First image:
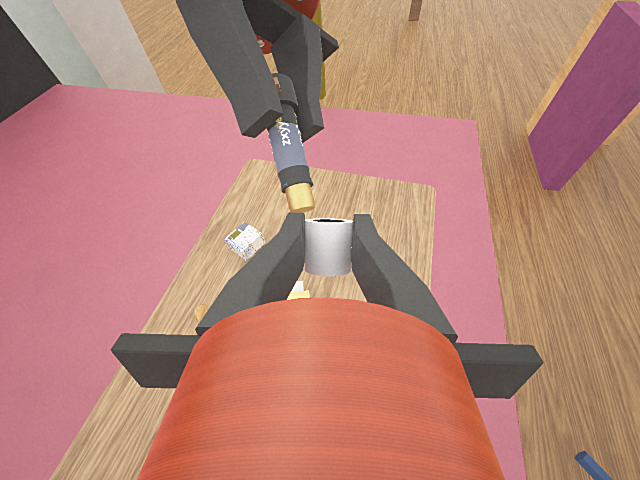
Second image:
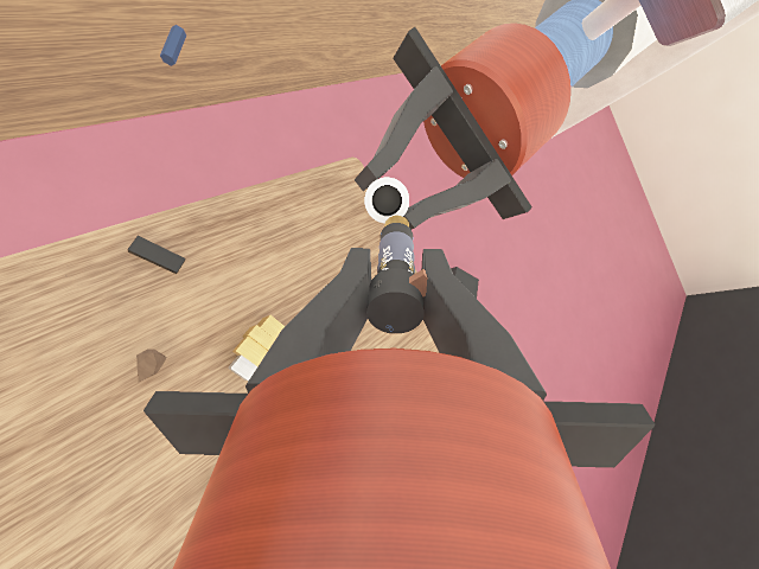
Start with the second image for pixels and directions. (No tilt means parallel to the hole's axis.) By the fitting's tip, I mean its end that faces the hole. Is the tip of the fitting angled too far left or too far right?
Too far right
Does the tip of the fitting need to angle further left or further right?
Further left
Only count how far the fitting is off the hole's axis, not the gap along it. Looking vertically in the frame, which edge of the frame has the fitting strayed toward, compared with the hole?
The bottom edge
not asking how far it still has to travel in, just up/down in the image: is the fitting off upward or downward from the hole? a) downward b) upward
a
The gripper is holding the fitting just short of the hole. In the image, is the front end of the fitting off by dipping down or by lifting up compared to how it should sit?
up
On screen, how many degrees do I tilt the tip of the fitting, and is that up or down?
22°, down
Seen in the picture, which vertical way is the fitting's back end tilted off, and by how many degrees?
Down, 22°
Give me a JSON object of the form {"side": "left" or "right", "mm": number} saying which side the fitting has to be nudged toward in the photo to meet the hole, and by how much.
{"side": "left", "mm": 5.0}
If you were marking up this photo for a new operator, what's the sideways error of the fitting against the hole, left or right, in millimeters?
Right, 5.0 mm
